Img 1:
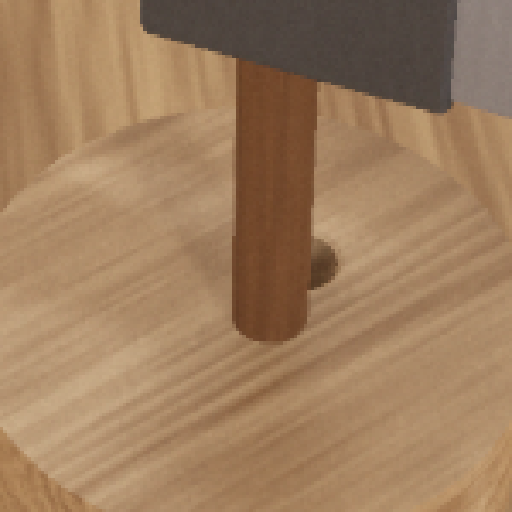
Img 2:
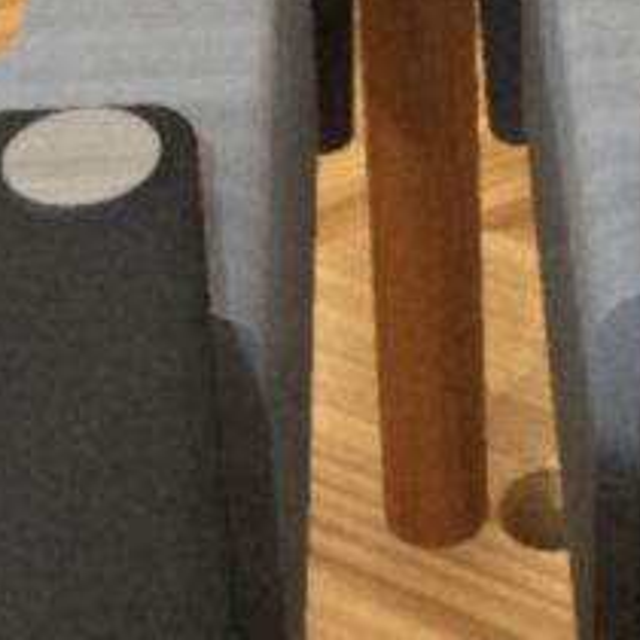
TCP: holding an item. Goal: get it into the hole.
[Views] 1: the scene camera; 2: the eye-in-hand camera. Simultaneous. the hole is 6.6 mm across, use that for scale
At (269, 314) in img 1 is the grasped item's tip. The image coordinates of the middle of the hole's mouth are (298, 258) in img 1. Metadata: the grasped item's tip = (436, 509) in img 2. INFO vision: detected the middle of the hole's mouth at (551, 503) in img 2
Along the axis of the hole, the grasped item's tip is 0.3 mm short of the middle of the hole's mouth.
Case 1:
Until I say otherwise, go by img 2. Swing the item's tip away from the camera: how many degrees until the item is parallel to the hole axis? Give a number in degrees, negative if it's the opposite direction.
+2

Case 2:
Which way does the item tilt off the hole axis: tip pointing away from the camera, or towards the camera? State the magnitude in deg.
towards, 2°

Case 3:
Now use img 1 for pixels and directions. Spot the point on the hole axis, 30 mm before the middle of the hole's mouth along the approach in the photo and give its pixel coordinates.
(320, 2)

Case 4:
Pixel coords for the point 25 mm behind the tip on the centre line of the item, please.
(276, 97)

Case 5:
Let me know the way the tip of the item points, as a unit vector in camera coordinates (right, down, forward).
[-0.05, 0.72, 0.69]

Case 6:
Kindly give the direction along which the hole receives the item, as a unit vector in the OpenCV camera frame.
[-0.08, 0.70, 0.71]

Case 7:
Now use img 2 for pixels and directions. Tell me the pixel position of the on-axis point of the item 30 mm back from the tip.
(420, 111)

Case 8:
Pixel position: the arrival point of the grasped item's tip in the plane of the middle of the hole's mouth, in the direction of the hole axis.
(436, 512)

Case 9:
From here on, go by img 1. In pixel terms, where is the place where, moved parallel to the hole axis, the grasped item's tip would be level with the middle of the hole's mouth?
(269, 317)

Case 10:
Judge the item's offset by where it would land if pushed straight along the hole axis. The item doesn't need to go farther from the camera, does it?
Yes, it does.

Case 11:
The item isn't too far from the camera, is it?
No, it isn't.
